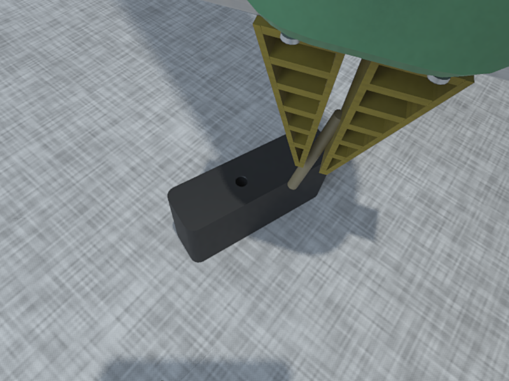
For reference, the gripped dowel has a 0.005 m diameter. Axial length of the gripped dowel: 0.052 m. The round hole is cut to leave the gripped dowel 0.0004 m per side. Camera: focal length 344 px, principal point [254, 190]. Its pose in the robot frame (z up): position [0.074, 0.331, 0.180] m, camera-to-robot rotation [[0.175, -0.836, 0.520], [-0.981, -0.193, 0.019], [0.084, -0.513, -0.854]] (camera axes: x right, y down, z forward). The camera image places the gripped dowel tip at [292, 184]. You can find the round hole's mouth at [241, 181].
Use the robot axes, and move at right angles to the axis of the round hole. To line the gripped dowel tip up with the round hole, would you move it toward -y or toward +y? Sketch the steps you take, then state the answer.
Move to the right ≈ -24.3 mm, along [-0.02, -1.00, 0.00]
Move further from the camera ≈ -3.8 mm, along [1.00, -0.02, 0.00]
y: -24.3 × -1.0 + -3.8 × -0.02 = 24.4 mm
Answer: +y
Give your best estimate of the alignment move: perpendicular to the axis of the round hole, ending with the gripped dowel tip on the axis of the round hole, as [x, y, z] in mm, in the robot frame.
[-3.3, 24.4, 0.0]
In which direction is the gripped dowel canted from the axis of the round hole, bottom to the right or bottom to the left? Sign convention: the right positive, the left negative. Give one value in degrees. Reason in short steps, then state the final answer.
Bottom at [292, 184]
50 mm back along its center line: [338, 117]
If it were straight, that would be at [317, 111]
The difference has a component of 21.8 px to the right
At about 2.82 px/mm, that's 21.8 / 2.82 = 7.7 mm
Its back end leans asin(7.7 / 50) = 9° that way, so its bottom points to the left
Answer: -9
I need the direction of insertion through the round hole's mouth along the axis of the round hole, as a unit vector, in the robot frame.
[0.00, 0.00, -1.00]
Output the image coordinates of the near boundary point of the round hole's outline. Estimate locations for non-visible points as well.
[240, 186]
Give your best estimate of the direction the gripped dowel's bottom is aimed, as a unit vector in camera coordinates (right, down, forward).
[-0.23, 0.47, 0.85]
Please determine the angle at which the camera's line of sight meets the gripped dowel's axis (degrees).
35
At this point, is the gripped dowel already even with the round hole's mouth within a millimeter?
Yes
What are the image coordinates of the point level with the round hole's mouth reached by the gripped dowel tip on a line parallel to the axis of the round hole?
[292, 185]
